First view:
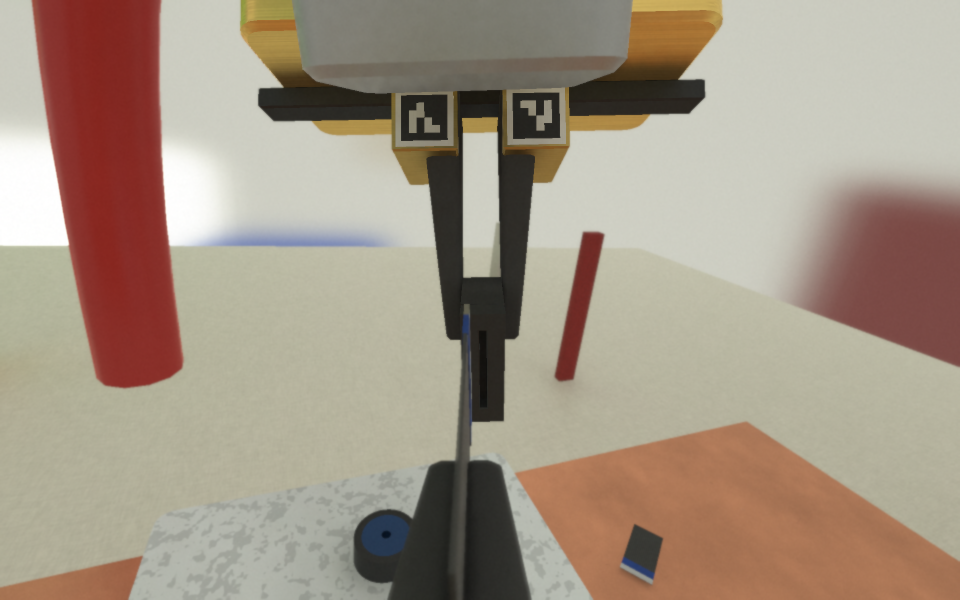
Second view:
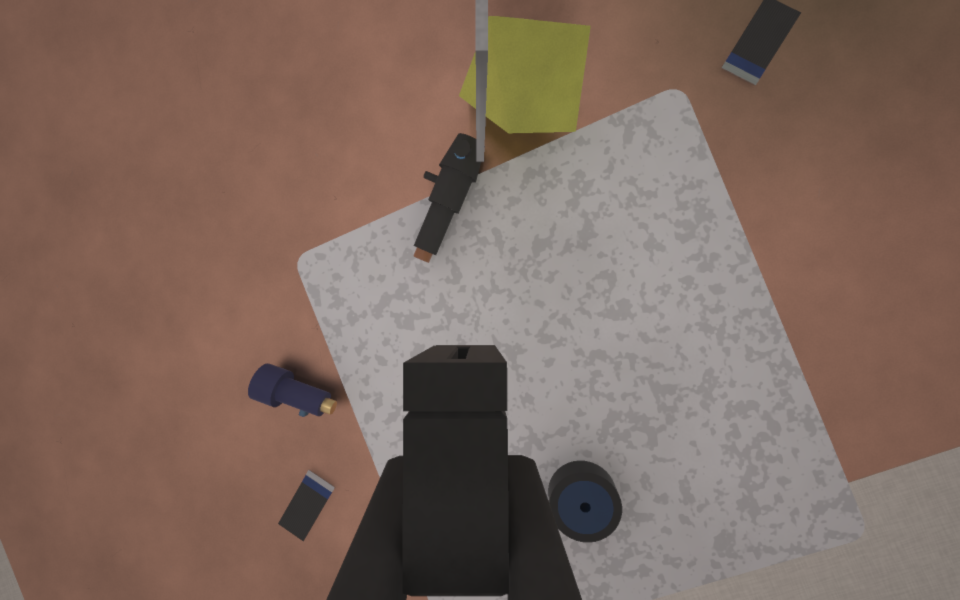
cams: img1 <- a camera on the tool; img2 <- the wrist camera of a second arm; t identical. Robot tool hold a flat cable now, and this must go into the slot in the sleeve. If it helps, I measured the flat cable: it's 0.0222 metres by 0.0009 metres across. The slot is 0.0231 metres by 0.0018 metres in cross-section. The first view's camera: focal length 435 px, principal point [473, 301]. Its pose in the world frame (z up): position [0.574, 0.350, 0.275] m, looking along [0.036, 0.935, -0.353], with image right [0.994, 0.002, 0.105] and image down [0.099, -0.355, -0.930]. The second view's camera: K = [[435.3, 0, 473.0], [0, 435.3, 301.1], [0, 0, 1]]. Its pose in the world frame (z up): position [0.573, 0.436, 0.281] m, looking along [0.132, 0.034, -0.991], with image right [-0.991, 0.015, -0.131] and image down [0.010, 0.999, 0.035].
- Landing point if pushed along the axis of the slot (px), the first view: [470, 302]
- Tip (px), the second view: [480, 120]
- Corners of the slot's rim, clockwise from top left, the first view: [478, 331], [486, 330], [487, 408], [480, 408]
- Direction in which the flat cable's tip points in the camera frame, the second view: [0.00, 1.00, -0.04]
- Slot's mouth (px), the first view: [483, 371]
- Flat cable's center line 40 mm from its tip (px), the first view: [460, 581]
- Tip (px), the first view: [468, 359]

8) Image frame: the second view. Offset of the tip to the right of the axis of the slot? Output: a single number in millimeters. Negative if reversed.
+2.4

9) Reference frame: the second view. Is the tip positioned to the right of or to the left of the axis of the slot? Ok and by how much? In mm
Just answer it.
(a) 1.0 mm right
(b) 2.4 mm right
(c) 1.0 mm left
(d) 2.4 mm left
b
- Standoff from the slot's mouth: 24.1 mm
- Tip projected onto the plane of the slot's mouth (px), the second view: [482, 365]
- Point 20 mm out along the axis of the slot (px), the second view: [460, 210]
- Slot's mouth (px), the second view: [461, 351]

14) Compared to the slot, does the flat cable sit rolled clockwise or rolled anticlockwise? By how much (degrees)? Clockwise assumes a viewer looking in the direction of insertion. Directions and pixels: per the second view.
0°
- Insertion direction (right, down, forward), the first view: [0.01, -0.43, 0.90]
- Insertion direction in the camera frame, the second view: [0.00, 1.00, -0.04]
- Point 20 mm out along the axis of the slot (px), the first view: [484, 426]

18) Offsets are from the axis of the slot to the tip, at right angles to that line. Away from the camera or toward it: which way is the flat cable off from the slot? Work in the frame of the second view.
toward

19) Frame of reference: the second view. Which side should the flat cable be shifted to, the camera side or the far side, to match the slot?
The far side, 19.2 mm.
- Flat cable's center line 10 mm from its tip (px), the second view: [480, 21]

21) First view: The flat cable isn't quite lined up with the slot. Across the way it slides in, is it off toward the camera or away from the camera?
toward

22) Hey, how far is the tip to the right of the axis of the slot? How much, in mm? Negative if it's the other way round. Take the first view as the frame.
-3.1

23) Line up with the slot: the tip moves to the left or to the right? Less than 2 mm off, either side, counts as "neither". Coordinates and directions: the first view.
Right
